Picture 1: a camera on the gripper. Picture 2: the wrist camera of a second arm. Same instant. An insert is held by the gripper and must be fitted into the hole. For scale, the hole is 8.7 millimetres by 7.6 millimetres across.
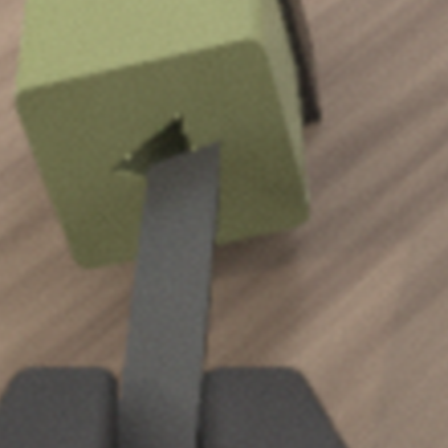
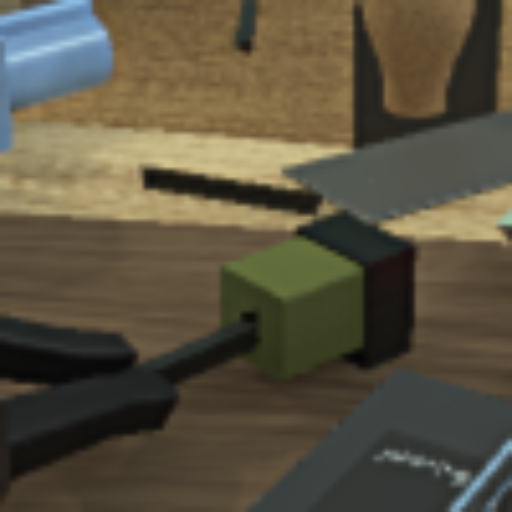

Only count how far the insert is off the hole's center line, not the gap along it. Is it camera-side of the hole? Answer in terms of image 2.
Yes.
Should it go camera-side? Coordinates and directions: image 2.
No.
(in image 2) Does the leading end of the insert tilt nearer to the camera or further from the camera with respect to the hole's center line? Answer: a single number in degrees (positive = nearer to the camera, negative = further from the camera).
9
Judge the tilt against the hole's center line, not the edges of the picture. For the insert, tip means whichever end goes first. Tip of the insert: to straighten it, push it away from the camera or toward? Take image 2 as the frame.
Away
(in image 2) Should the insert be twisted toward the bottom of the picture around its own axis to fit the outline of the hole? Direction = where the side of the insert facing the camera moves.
no
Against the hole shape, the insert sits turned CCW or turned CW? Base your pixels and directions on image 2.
CW
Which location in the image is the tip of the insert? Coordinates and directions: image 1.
(196, 166)
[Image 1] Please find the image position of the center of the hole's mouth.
(165, 159)
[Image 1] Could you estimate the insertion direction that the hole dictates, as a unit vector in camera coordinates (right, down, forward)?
[0.00, -0.61, 0.79]
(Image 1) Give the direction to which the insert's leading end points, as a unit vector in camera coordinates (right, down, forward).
[0.08, -0.70, 0.71]
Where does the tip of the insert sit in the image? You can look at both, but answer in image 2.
(253, 331)
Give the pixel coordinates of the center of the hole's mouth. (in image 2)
(252, 323)
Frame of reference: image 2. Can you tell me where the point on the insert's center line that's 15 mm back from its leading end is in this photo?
(196, 356)
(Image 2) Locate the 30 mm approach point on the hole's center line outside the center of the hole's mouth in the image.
(143, 367)
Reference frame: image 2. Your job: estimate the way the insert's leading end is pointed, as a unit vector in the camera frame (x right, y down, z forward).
[0.80, -0.34, 0.49]
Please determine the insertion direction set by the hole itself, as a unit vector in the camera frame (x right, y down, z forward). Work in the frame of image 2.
[0.73, -0.29, 0.62]
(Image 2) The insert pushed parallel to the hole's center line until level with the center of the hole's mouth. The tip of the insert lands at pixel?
(260, 328)
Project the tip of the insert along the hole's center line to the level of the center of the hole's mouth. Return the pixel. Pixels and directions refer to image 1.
(196, 153)
